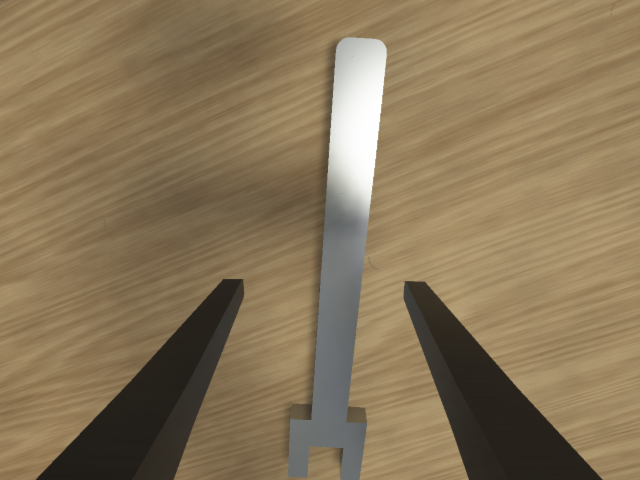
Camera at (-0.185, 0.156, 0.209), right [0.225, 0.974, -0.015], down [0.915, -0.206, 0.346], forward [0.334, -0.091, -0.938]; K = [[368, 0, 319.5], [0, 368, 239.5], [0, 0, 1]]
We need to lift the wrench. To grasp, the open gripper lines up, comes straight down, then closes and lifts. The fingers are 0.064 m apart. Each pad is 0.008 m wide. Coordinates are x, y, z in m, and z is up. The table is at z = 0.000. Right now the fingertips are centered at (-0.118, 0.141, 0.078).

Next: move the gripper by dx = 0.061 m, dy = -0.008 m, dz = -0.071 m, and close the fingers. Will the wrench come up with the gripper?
Yes

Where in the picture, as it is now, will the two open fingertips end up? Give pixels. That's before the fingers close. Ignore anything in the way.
(282, 319) and (383, 321)

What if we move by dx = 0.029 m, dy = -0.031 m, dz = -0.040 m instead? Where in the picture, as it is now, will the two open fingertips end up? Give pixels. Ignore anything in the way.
(220, 310) and (339, 312)

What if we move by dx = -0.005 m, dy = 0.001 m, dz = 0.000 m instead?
(242, 276) and (404, 278)

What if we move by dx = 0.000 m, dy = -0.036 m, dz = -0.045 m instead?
(196, 259) and (318, 261)

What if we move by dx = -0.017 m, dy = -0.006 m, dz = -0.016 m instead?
(226, 237) and (376, 239)

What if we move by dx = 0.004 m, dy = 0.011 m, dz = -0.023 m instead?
(279, 267) and (418, 269)

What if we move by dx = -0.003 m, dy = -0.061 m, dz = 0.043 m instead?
(18, 382) and (229, 386)

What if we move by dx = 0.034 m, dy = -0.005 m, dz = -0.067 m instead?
(275, 285) and (382, 287)

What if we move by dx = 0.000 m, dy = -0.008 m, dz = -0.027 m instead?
(238, 262) and (375, 264)
